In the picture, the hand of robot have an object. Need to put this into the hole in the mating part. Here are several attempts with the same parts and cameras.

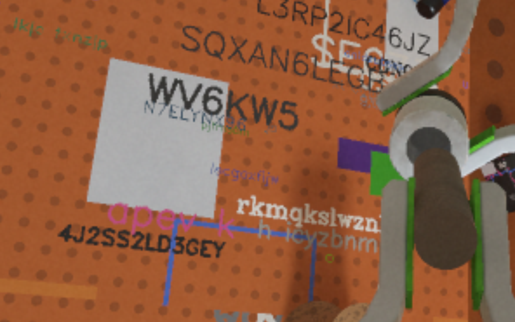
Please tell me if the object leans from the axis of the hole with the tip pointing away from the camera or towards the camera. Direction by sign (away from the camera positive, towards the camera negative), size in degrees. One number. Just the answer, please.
3.6
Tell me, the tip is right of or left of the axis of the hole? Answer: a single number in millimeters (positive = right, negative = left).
1.8
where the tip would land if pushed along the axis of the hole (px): (437, 153)
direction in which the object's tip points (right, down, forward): [0.04, -0.16, 0.99]

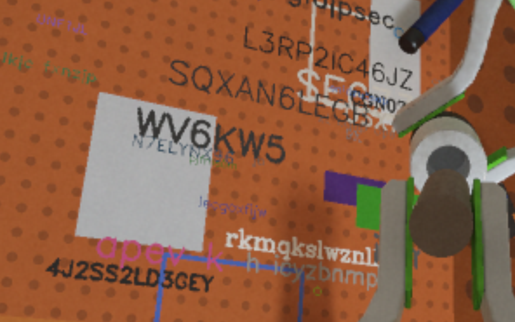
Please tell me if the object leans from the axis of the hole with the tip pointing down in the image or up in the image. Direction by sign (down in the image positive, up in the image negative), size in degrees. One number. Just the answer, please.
9.1
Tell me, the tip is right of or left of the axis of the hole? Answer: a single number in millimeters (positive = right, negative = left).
-1.3
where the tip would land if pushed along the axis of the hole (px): (442, 168)
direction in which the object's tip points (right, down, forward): [0.10, -0.01, 0.99]

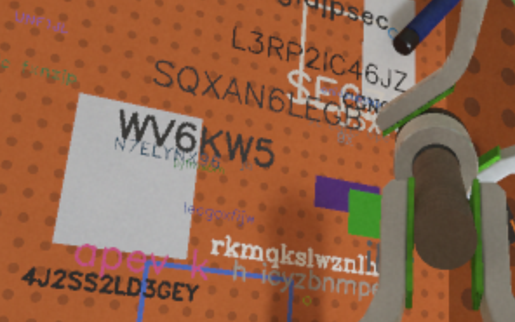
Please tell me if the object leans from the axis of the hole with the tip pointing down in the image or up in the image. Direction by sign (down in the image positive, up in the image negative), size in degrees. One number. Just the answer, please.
0.0
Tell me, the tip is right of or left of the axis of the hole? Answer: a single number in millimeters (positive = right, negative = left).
0.0
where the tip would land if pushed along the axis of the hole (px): (435, 167)
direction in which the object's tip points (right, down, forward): [0.04, -0.16, 0.99]

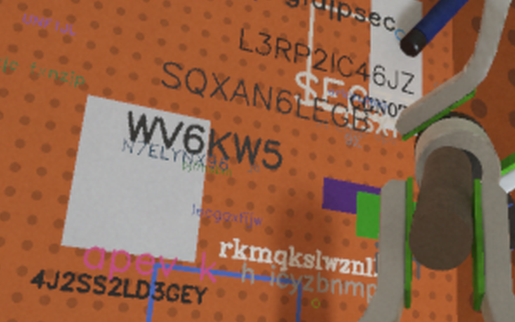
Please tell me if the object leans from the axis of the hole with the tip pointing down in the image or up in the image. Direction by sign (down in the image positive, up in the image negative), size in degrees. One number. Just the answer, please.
-0.9
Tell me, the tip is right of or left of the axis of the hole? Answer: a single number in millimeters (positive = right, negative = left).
-2.1
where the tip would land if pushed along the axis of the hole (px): (447, 166)
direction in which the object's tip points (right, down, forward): [0.11, -0.17, 0.98]

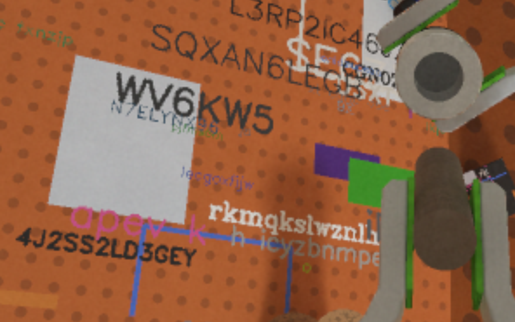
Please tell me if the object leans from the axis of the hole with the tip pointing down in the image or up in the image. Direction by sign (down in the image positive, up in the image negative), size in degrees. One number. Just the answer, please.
-0.5
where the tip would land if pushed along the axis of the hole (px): (437, 168)
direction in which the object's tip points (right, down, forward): [0.05, -0.17, 0.99]

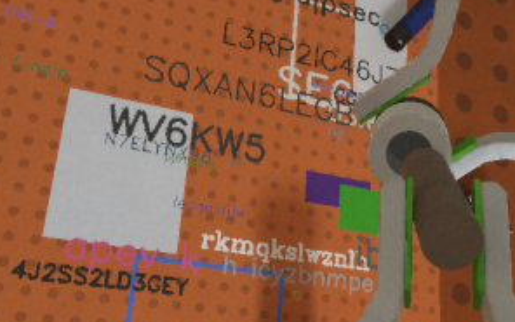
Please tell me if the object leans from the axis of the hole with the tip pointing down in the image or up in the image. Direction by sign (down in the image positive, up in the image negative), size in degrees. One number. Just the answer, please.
-0.2
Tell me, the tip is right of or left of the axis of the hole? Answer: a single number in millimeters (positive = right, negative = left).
2.9
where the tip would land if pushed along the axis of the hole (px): (424, 164)
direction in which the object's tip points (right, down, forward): [-0.04, -0.16, 0.99]
